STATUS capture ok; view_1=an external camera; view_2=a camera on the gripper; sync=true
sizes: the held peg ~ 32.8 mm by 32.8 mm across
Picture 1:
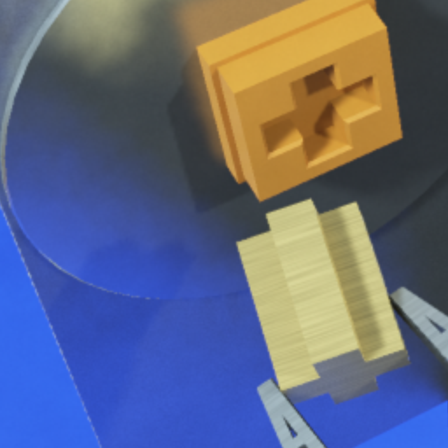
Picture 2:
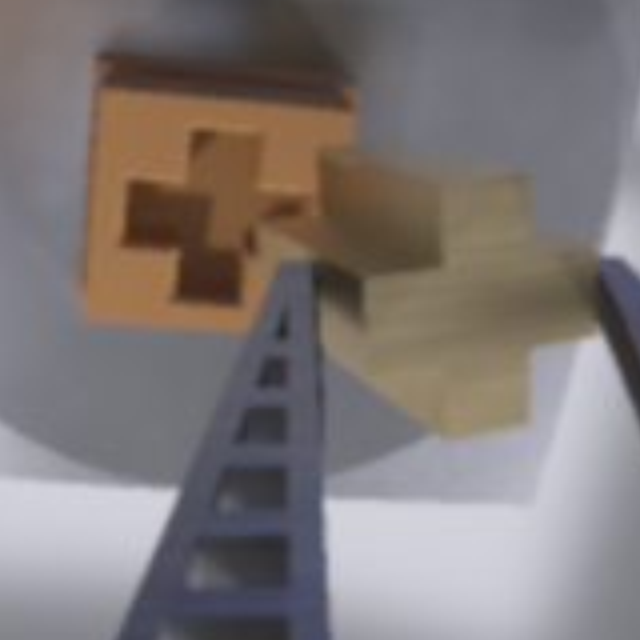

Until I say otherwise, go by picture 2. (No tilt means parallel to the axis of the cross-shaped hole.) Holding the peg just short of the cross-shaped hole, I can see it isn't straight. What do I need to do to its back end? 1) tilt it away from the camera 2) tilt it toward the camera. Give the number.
1
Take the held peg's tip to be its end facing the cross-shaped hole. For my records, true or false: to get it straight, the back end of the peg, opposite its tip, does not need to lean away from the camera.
False
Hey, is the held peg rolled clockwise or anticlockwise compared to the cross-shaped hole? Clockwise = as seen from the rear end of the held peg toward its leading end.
anticlockwise
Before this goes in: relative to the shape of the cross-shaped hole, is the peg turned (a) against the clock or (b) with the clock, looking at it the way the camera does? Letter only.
a
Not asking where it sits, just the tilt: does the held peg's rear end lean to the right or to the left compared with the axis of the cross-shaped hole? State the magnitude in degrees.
right, 15 degrees
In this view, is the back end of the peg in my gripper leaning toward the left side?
No
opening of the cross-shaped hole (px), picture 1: (321, 116)
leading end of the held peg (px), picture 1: (300, 231)
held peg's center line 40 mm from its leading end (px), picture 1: (343, 366)
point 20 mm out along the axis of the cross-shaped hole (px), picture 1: (355, 164)
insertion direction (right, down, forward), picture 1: [-0.50, -0.67, 0.54]
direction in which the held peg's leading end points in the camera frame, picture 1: [-0.32, -0.87, 0.39]
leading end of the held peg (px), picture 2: (357, 247)
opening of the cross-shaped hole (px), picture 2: (215, 219)
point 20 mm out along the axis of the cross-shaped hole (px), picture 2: (221, 264)
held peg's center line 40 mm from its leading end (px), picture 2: (476, 303)
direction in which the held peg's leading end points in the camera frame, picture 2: [-0.32, -0.20, 0.93]
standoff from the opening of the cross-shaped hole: 0.027 m
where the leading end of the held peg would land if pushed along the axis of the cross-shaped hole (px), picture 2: (333, 188)
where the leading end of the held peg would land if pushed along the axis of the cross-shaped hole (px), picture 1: (258, 165)
